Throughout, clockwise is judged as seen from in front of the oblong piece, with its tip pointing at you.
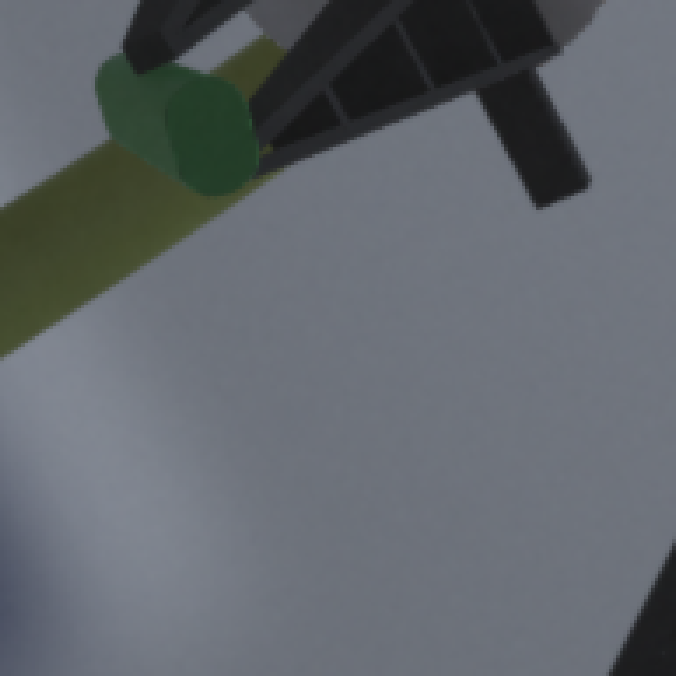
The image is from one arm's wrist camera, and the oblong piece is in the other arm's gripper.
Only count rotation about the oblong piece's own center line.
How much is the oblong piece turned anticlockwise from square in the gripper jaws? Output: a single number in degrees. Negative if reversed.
-13
